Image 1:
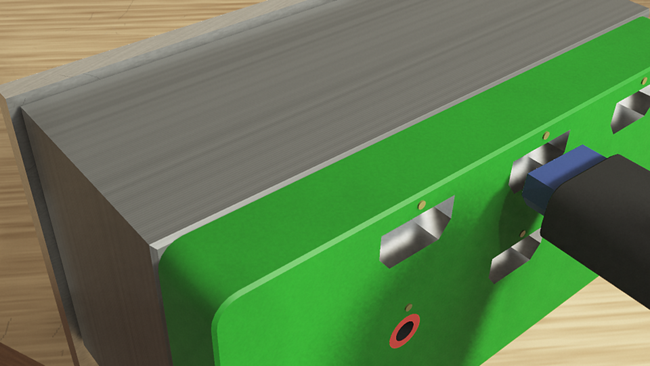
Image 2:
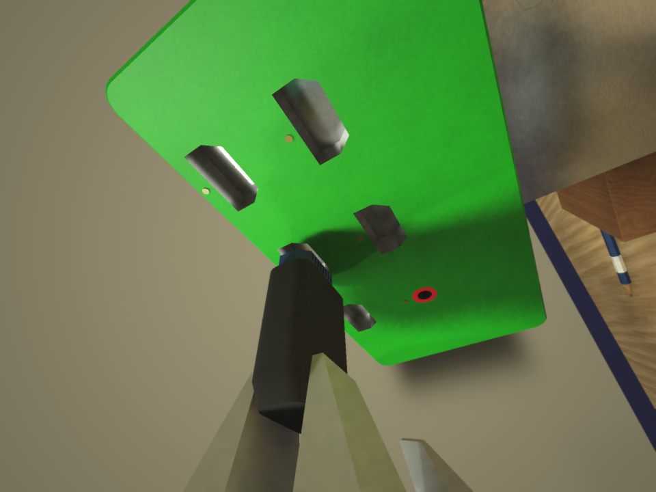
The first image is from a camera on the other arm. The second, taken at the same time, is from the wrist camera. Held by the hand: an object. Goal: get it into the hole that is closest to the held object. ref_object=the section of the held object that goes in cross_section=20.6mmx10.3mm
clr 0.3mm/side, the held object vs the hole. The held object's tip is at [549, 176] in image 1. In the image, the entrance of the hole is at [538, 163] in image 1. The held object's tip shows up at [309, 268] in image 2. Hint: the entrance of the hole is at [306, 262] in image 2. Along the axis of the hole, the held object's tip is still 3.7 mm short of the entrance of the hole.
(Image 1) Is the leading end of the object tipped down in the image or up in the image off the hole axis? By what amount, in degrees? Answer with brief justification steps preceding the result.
Leading end at [549, 176]
20 mm back along its center line: [623, 220]
If it were straight, that would be at [624, 219]
The difference has a component of 1.2 px down in the image
At about 4.64 px/mm, that's 1.2 / 4.64 = 0.3 mm
Its tail end leans asin(0.3 / 20) = 1° that way, so its leading end points up in the image
Answer: up, 1 degree
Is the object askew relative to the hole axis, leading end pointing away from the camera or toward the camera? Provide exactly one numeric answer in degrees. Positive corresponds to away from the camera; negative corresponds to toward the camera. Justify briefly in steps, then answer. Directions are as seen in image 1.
Leading end at [549, 176]
20 mm back along its center line: [623, 220]
If it were straight, that would be at [624, 219]
The difference has a component of 0.0 px toward the camera
At about 1.47 px/mm, that's 0.0 / 1.47 = 0.0 mm
Its tail end leans asin(0.0 / 20) = 0° that way
Answer: 0
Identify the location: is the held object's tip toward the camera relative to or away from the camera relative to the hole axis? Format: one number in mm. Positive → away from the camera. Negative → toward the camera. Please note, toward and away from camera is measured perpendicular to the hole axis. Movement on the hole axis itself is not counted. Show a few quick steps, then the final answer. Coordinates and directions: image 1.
Image 1: leading end at [549, 176], hole at [538, 163]
Image 2: leading end at [309, 268], hole at [306, 262]
Let g be the gap along the axis, d the offset away from image 1's camera, and s the offset downward in image 1
s ≈ 1.0 mm
In image 1 it looks 3.7 mm out along the axis: 0.91 g + 0.42 d = 3.7
In image 2 it looks 2.0 mm out along the axis: 0.72 g - 0.7 d + 0.02 s = 2.0
Solving: g = 3.6 mm, d = 0.9 mm
Answer: 0.9
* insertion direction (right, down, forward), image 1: [-0.64, -0.49, 0.60]
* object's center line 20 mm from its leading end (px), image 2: [307, 317]
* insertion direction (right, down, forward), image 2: [0.00, -0.68, 0.74]
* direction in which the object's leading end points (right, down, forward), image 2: [-0.01, -0.68, 0.73]
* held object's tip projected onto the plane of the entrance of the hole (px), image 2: [309, 261]
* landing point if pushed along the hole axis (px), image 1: [537, 168]
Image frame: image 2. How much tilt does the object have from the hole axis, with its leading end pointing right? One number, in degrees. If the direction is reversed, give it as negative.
-1
